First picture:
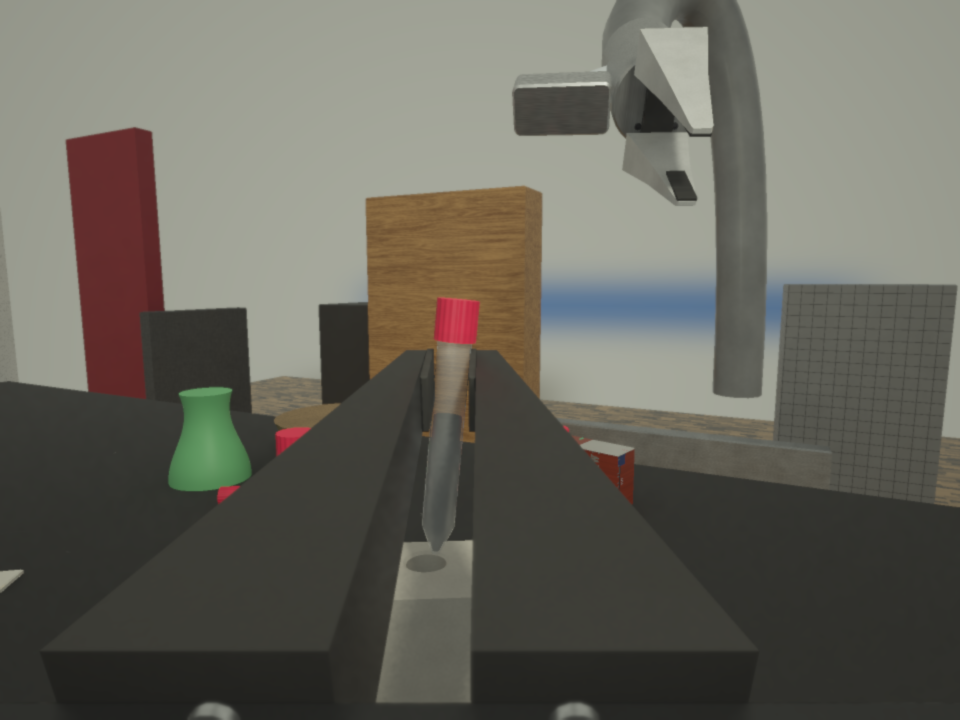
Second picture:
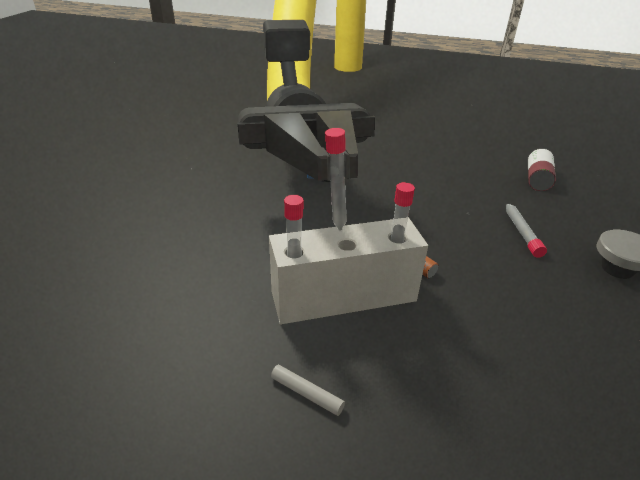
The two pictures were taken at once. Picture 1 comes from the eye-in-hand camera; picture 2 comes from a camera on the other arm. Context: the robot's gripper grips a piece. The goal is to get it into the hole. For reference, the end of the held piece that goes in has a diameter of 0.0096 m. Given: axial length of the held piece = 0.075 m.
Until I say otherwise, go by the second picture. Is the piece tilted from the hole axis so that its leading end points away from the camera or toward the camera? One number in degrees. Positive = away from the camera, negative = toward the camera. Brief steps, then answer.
If it were straight, the piece would be seen about 54° from end-on
It's seen about 53° from end-on
Its rear end leans 54 - 53 = 1° toward the camera, so its leading end points away from the camera
Answer: 1

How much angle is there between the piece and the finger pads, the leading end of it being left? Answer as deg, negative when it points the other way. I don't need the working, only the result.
-5

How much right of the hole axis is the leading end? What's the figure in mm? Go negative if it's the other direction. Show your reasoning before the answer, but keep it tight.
Leading end at (340, 230), hole at (347, 244)
Gap along the axis ≈ 6.5 mm
Pushed straight in, it lands at (339, 238)
Its miss has a component of 7.9 px left
Scale that way ≈ 1.42 px/mm
Offset = 7.9 / 1.42 = 5.6 mm
Answer: -5.6

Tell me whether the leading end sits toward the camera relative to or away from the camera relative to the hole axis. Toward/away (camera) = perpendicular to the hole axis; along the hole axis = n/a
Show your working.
The second picture: leading end at (340, 230), hole at (347, 244)
The first picture: leading end at (435, 552), hole at (426, 560)
Let g be the gap along the axis, d the offset away from the second picture's camera, and s the offset to the right in the second picture
s ≈ -5.5 mm
In the second picture it looks 9.2 mm out along the axis: 0.79 g + 0.61 d + 0.01 s = 9.2
In the first picture it looks 2.2 mm out along the axis: 0.9 g - 0.42 d + 0.16 s = 2.2
Solving: g = 6.5 mm, d = 6.7 mm
Answer: Away

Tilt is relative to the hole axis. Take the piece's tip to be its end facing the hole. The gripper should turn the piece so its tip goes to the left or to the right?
So the tip goes to the left.

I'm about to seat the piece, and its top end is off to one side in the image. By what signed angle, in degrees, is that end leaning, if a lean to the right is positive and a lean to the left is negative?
-5°
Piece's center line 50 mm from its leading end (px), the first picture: (450, 386)
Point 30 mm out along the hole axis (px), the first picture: (425, 467)
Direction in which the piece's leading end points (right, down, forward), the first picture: [-0.10, 0.99, 0.13]
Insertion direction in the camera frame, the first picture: [0.00, 0.99, 0.13]
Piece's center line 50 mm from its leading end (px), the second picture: (336, 168)
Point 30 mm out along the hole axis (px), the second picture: (349, 208)
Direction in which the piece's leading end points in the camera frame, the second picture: [0.07, 0.78, 0.62]
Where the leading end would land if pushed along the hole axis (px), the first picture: (435, 573)

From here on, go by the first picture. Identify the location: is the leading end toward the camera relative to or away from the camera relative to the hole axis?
Toward

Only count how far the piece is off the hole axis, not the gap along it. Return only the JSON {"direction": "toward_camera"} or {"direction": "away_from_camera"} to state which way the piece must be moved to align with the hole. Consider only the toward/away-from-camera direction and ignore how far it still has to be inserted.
{"direction": "away_from_camera"}
